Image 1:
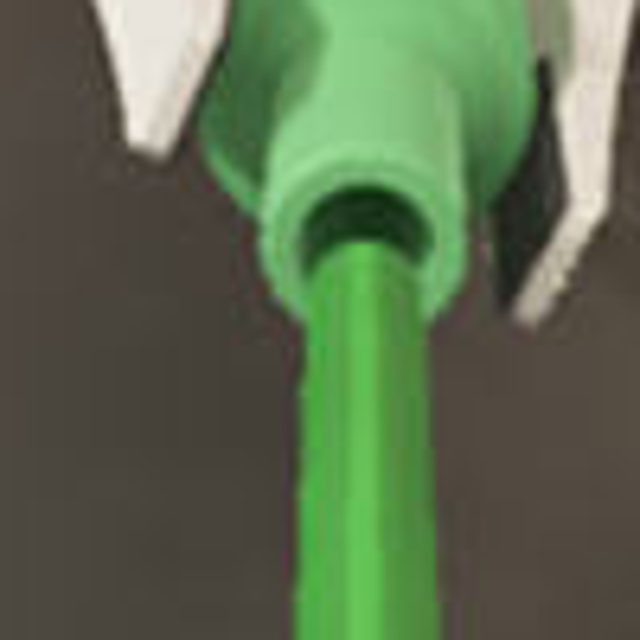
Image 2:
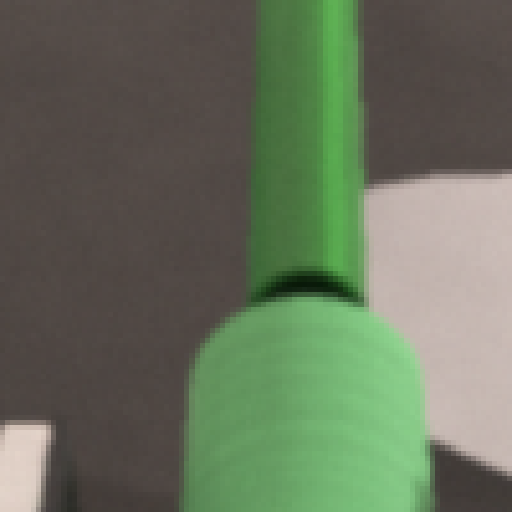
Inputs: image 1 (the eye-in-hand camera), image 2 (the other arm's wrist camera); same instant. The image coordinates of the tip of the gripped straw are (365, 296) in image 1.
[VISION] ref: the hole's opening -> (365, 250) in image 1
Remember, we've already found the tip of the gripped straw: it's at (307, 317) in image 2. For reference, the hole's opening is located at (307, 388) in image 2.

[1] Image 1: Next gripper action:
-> It's lined up and straight, so guide it straight in.
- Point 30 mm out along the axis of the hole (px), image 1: (366, 400)
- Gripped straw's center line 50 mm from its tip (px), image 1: (367, 584)
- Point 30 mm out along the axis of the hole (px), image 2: (307, 192)
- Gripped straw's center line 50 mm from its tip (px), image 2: (307, 38)
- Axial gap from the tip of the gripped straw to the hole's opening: 10.0 mm
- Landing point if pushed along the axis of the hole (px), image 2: (307, 388)
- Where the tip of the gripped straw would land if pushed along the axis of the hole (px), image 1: (365, 250)
